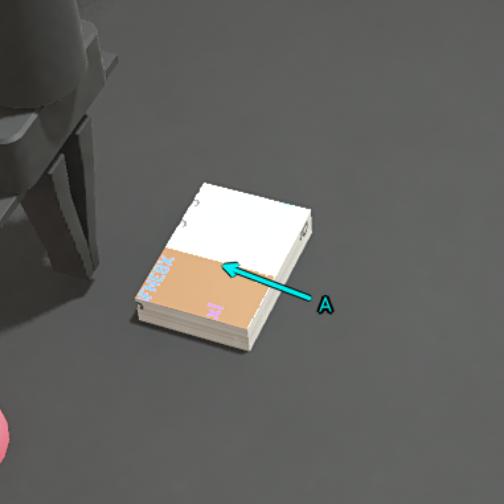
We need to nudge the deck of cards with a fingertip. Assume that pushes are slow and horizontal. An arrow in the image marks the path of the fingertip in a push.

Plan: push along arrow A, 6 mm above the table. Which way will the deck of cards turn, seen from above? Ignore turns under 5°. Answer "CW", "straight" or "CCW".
straight
